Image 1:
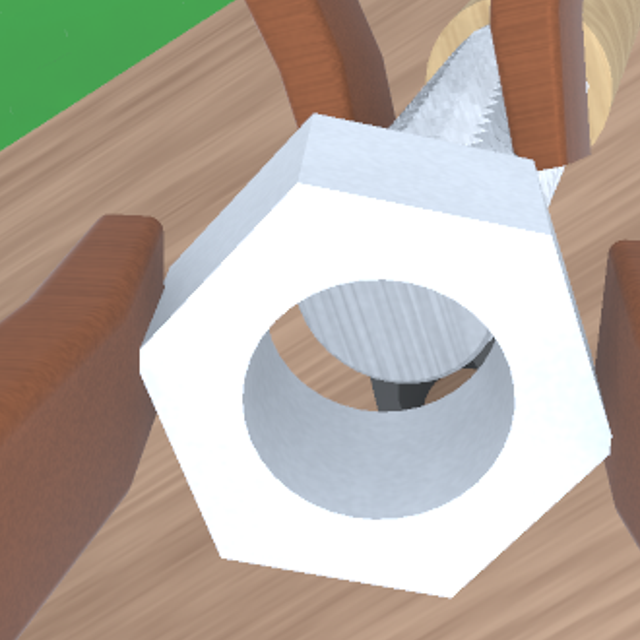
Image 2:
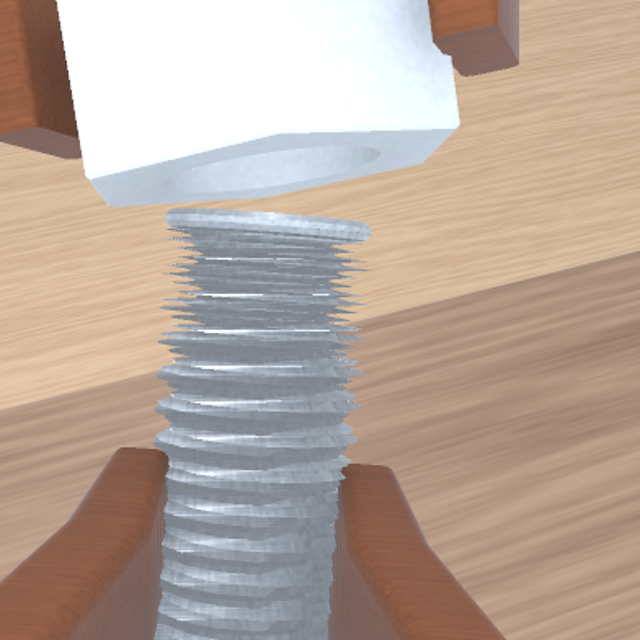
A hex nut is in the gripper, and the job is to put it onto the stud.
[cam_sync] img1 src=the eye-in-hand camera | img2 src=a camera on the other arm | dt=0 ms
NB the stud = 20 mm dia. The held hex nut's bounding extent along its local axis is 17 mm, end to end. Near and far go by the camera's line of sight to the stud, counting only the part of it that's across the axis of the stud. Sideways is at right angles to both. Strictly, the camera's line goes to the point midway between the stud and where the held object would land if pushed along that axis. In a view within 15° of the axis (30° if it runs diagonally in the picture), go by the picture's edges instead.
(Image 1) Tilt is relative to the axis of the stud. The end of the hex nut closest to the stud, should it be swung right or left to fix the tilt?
It should be swung right.
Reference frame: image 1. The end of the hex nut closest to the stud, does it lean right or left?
It leans left.
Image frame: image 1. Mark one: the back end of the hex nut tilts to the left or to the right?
right
